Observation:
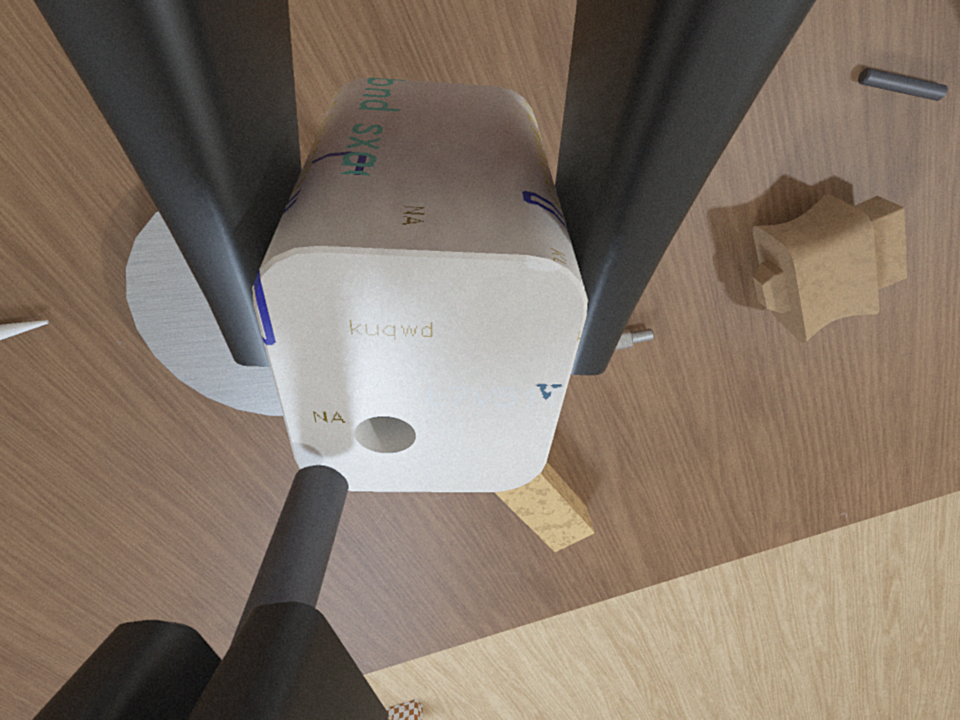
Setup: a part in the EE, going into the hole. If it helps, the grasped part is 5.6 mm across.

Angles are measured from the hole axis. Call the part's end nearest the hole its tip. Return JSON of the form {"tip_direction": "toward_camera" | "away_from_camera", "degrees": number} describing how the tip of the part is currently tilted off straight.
{"tip_direction": "away_from_camera", "degrees": 5}

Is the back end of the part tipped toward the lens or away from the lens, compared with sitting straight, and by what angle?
Toward the lens, 5°

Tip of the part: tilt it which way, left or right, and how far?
6° to the left

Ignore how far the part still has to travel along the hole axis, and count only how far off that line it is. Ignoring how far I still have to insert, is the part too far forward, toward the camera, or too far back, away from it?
It's too far back.

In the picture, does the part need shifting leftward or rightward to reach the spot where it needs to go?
It needs shifting rightward.

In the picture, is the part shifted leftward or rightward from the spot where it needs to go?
It's shifted leftward.

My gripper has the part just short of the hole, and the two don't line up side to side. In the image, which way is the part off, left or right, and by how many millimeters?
Left, 6 mm
